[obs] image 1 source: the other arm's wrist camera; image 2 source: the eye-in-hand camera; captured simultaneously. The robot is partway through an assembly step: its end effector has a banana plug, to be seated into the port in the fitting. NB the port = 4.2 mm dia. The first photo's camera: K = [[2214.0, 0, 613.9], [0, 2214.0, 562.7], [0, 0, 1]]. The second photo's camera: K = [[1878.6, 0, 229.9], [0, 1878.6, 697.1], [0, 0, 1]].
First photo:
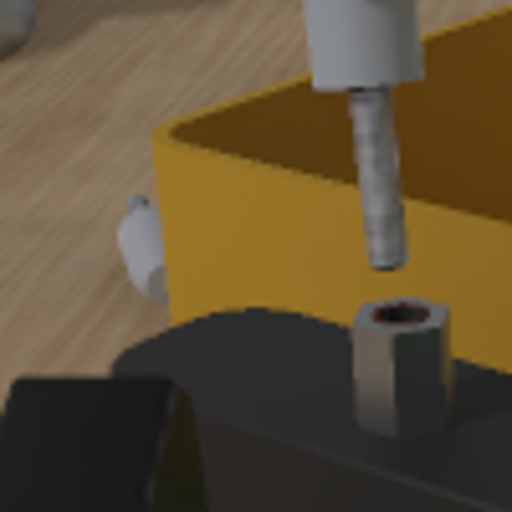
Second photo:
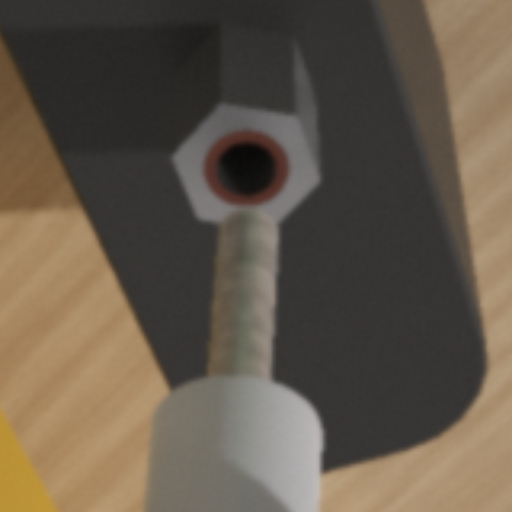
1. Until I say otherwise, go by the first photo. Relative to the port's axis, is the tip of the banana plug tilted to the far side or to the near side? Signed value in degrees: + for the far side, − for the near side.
-12
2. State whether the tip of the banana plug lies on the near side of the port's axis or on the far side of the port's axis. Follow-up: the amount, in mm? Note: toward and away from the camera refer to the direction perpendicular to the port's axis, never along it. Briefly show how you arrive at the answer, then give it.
The first photo: tip at (389, 268), port at (400, 314)
The second photo: tip at (248, 224), port at (246, 169)
Let g be the gap along the axis, d the offset away from the first photo's camera, and s the offset to the right in the first photo
s ≈ -0.9 mm
In the first photo it looks 4.6 mm out along the axis: 0.93 g + 0.37 d = 4.6
In the second photo it looks 3.6 mm out along the axis: 0.52 g + 0.74 d - 0.43 s = 3.6
Solving: g = 4.5 mm, d = 1.2 mm
=> far side, 1.2 mm
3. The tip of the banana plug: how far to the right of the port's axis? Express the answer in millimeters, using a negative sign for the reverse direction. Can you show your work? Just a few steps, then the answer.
Tip at (389, 268), port at (400, 314)
Gap along the axis ≈ 4.4 mm
Pushed straight in, it lands at (391, 310)
Its miss has a component of 8.9 px left
Scale that way ≈ 10.14 px/mm
Offset = 8.9 / 10.14 = 0.9 mm
=> -0.9
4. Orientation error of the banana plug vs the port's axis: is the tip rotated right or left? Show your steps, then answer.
Tip at (389, 268)
20 mm back along its center line: (366, 61)
If it were straight, that would be at (378, 67)
The difference has a component of 11.7 px left
At about 10.6 px/mm, that's 11.7 / 10.6 = 1.1 mm
Its back end leans asin(1.1 / 20) = 3° that way, so its tip points right
=> right
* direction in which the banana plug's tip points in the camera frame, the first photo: [0.08, 0.95, 0.29]
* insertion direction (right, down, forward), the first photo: [0.00, 0.88, 0.48]
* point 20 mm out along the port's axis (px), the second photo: (248, 343)
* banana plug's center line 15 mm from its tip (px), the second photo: (238, 395)
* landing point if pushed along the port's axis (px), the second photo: (248, 188)
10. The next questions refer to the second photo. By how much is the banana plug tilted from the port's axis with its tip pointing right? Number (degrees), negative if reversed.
3
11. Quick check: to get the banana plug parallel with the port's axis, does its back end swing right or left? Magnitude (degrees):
right, 3 degrees
